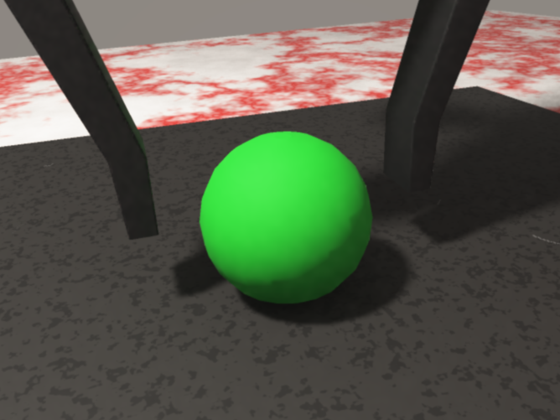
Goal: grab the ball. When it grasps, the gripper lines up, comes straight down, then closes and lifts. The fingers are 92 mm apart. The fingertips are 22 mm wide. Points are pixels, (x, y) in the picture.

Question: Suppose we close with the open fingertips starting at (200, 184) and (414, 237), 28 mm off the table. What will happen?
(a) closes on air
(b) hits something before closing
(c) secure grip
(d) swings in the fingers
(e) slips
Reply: c
